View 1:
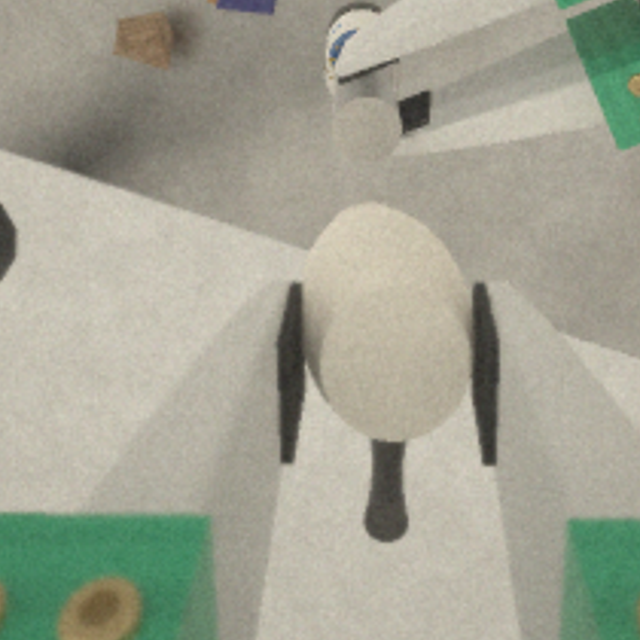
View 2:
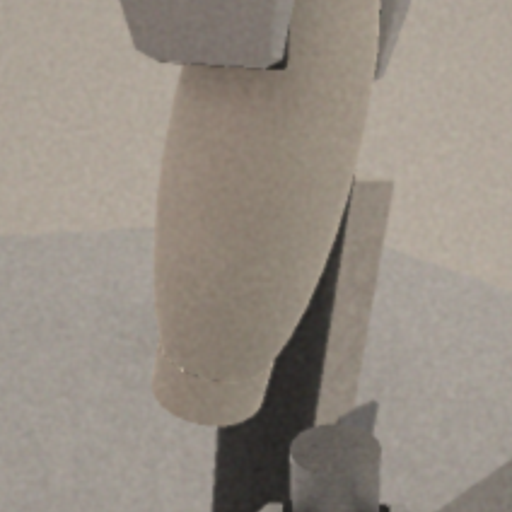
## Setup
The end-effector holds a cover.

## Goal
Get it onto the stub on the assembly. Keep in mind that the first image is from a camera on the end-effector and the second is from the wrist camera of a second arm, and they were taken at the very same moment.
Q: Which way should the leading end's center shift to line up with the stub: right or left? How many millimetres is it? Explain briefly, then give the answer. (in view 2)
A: Leading end at (208, 388), stub at (335, 448)
Gap along the axis ≈ 5.1 mm
Pushed straight on, it lands at (210, 414)
Its miss has a component of 123.3 px left
Scale that way ≈ 6.02 px/mm
Offset = 123.3 / 6.02 = 20.5 mm
So: right, 20.5 mm
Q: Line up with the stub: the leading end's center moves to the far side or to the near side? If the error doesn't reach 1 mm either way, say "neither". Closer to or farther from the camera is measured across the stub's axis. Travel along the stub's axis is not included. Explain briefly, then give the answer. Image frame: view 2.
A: View 2: leading end at (208, 388), stub at (335, 448)
View 1: leading end at (368, 248), stub at (366, 130)
Let g be the gap along the axis, d the offset away from view 2's camera, and s the offset to the right in view 2
s ≈ -20.5 mm
In view 2 it looks 10.0 mm out along the axis: 0.83 g + 0.55 d + 0.07 s = 10.0
In view 1 it looks -1.2 mm across the axis (right is positive): -0.87 d - 0.5 s = -1.2
Solving: g = 5.1 mm, d = 13.2 mm
So: near side
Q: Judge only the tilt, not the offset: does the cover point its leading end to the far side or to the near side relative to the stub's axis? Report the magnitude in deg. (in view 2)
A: far side, 12 deg
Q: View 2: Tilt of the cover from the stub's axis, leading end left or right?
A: left
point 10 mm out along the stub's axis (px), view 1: (368, 150)
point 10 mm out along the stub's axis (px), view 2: (335, 392)
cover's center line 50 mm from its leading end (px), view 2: (275, 98)
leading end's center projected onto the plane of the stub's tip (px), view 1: (367, 235)
